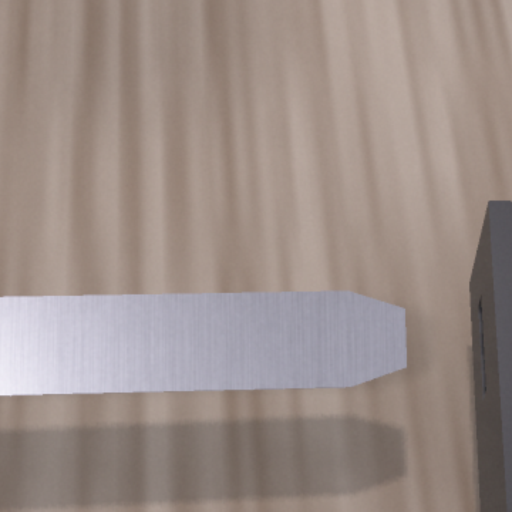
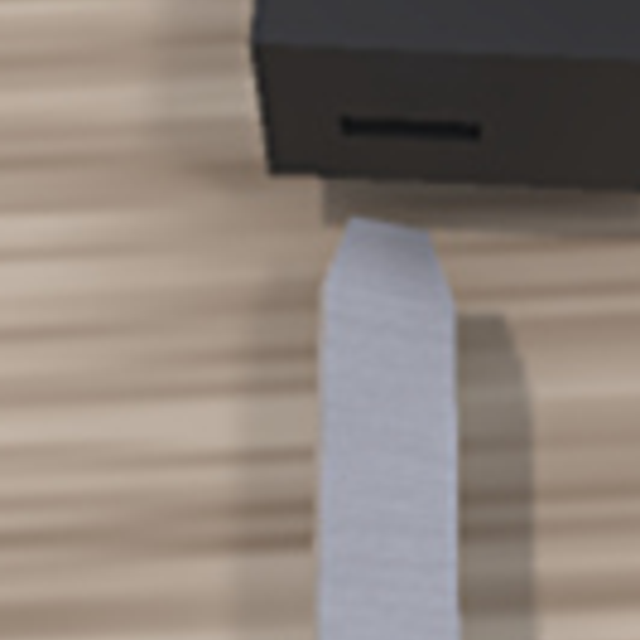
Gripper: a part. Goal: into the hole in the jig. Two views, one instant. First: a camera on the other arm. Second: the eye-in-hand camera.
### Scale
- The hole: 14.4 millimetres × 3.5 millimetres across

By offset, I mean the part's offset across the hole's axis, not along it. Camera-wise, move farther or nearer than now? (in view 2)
Nearer
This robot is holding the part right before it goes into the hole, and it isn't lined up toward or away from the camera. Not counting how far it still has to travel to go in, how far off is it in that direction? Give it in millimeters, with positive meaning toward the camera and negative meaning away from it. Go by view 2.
-1.4 mm
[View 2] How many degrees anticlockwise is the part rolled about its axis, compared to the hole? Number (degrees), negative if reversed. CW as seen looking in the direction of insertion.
-21
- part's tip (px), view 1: [405, 337]
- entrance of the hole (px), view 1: [482, 346]
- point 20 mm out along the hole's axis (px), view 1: [338, 343]
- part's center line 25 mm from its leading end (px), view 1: [226, 341]
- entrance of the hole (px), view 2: [411, 129]
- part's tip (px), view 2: [388, 226]
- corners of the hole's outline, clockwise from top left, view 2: [340, 117], [482, 123], [481, 142], [341, 135]
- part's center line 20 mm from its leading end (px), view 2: [387, 409]
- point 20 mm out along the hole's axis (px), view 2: [399, 306]
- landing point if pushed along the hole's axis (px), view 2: [394, 136]
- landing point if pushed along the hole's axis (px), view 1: [480, 339]
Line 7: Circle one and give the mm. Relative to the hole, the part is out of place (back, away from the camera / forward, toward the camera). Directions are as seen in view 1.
Back, away from the camera, 2.0 mm
